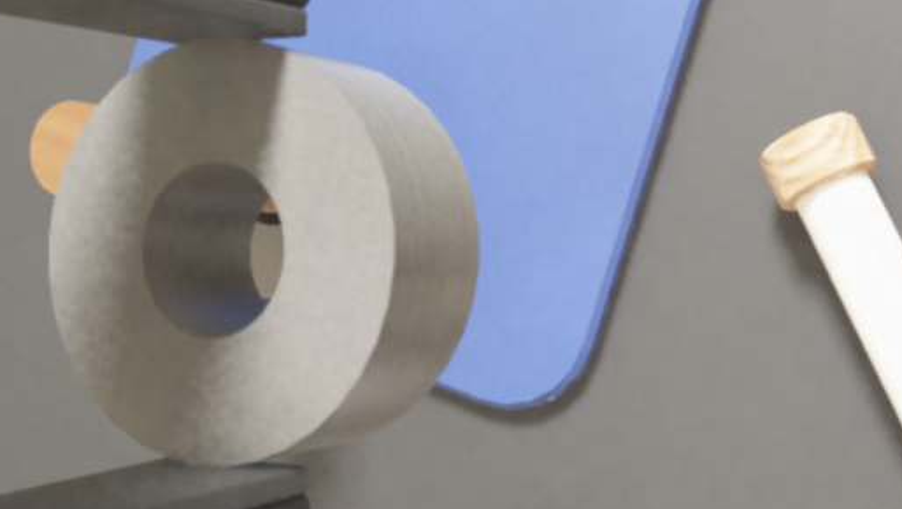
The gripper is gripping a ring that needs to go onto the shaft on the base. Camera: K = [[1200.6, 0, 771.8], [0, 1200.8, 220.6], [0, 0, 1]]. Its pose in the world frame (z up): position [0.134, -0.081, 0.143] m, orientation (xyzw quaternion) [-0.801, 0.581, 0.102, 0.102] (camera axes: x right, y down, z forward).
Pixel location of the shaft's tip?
[67, 148]
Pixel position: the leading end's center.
[314, 252]
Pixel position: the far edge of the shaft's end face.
[30, 145]
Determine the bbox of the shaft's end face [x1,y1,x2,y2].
[30, 101, 106, 196]
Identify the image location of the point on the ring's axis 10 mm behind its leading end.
[224, 250]
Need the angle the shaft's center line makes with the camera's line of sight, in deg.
47
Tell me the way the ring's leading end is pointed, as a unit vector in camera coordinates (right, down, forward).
[0.31, 0.04, 0.95]
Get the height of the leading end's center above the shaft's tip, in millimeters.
12.4
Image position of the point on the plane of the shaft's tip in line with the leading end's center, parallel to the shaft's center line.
[401, 254]
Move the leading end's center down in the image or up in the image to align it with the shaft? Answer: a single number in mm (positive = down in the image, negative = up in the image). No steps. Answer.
-7.5
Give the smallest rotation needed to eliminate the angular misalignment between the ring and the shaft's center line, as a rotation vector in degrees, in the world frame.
[2, 1, 0]
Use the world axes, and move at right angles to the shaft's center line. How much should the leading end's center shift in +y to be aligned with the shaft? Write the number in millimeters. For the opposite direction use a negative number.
40.8
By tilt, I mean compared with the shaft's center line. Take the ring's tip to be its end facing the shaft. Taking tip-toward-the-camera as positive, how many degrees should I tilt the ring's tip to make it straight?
-2 degrees
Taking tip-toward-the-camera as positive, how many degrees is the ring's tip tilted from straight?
2 degrees
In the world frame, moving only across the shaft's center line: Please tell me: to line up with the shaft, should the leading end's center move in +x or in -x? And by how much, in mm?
2.0 mm -x
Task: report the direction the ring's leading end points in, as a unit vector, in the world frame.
[0.02, -0.03, -1.00]
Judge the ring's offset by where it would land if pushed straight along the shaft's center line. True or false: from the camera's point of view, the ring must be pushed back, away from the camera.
True
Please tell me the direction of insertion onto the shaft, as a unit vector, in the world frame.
[0.00, 0.00, -1.00]
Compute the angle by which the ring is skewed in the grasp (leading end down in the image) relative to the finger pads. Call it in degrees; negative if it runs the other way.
2
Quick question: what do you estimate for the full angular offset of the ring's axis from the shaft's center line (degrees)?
2
